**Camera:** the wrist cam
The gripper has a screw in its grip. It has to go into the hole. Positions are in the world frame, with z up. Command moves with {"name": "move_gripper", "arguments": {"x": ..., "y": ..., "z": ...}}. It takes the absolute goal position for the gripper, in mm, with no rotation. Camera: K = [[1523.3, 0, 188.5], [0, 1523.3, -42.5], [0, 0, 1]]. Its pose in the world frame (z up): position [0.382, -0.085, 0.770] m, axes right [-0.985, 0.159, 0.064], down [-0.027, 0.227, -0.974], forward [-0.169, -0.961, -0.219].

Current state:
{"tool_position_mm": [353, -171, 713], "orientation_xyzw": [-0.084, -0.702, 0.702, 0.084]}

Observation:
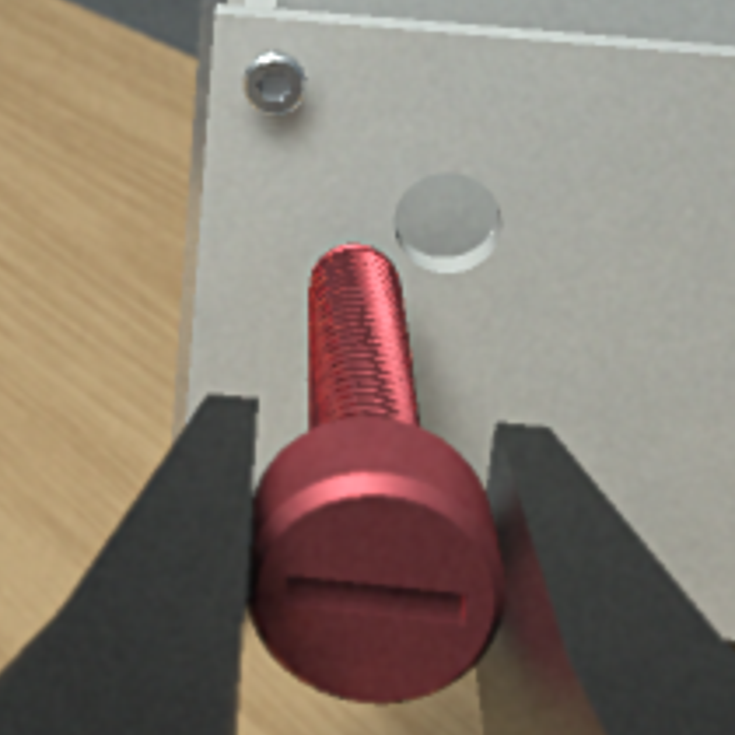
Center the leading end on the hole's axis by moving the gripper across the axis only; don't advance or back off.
{"name": "move_gripper", "arguments": {"x": 346, "y": -169, "z": 718}}
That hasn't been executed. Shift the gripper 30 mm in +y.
{"name": "move_gripper", "arguments": {"x": 353, "y": -141, "z": 713}}
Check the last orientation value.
[-0.084, -0.702, 0.702, 0.084]
